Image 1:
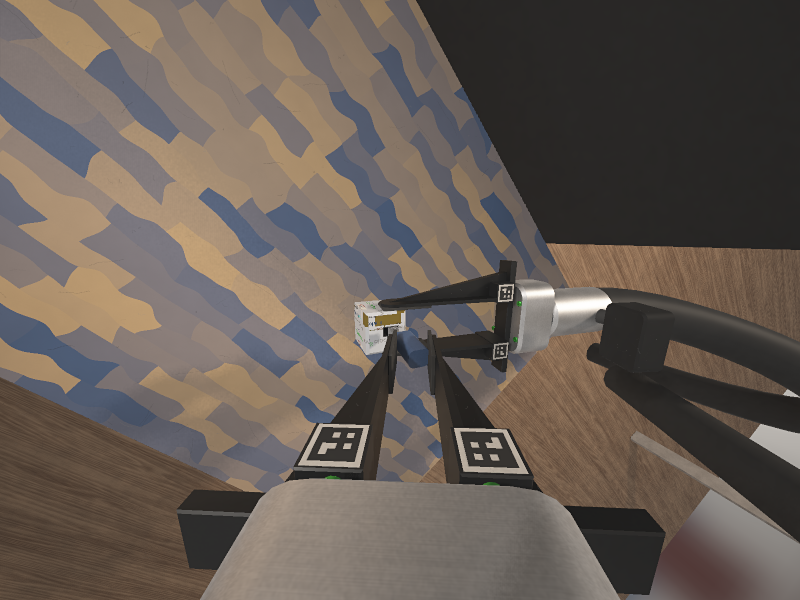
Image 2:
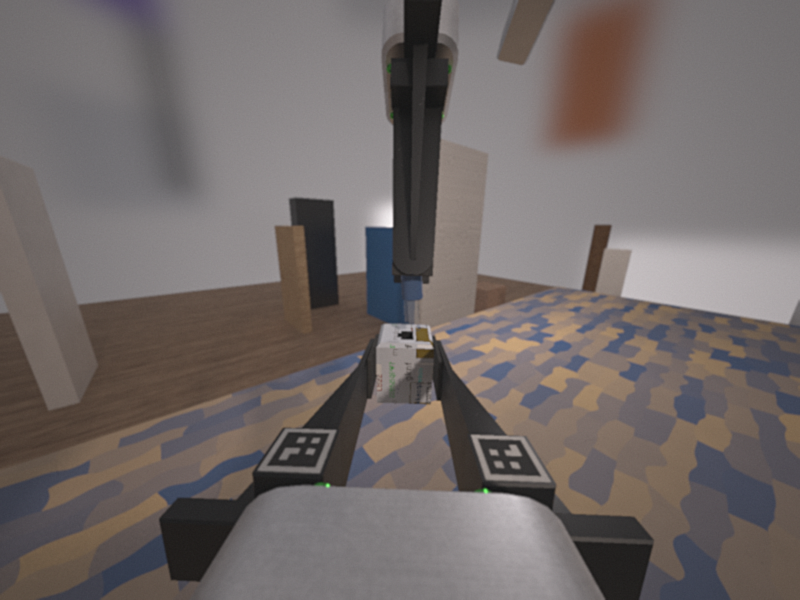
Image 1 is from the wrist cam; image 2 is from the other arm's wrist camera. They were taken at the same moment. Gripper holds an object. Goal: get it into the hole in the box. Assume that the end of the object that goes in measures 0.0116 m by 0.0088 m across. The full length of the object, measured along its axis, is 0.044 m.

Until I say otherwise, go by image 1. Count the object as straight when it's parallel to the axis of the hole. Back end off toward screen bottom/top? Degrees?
Toward screen bottom, 5°
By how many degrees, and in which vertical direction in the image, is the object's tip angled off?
5° up
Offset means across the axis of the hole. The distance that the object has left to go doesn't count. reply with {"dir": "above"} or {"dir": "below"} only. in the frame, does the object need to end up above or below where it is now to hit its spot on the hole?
{"dir": "below"}
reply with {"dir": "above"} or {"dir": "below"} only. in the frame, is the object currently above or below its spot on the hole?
{"dir": "above"}
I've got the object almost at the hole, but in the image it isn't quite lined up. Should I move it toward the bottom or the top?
bottom
